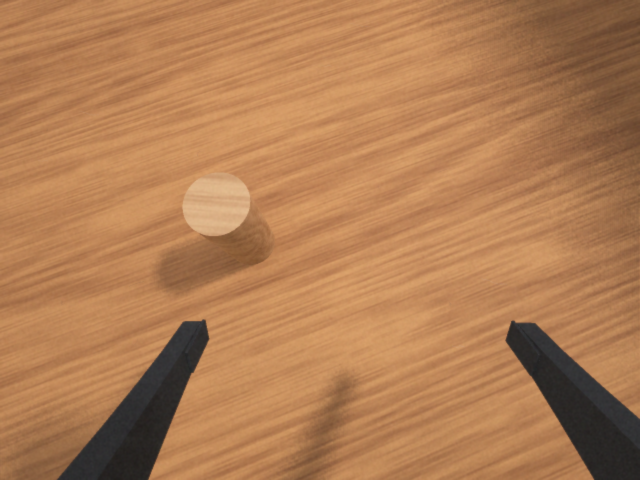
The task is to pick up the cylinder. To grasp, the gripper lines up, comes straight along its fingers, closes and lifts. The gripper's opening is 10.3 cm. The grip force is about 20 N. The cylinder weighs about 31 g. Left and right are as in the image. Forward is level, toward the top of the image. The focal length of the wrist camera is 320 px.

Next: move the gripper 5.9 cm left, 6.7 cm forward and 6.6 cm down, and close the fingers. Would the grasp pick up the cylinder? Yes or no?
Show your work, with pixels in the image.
Open fingertips: (159, 212) and (330, 211)
Their height above the table: 2.4 cm
Way in: clear.
The fingers overlap it by 4.9 cm from their tips.
Width at the pads: 3.0 cm
Once gripped, the pads press on it head-on.
Weight: about 31 g
Center of mass: (237, 226)
The pads can hold that.
Answer: Yes

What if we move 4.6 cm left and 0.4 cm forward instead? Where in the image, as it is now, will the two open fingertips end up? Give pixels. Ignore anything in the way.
(79, 318) and (371, 320)

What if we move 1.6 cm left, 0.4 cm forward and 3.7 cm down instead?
(202, 319) and (425, 320)

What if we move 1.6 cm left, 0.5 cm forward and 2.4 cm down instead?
(190, 317) and (434, 318)

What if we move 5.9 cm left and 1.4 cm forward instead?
(48, 289) and (333, 290)
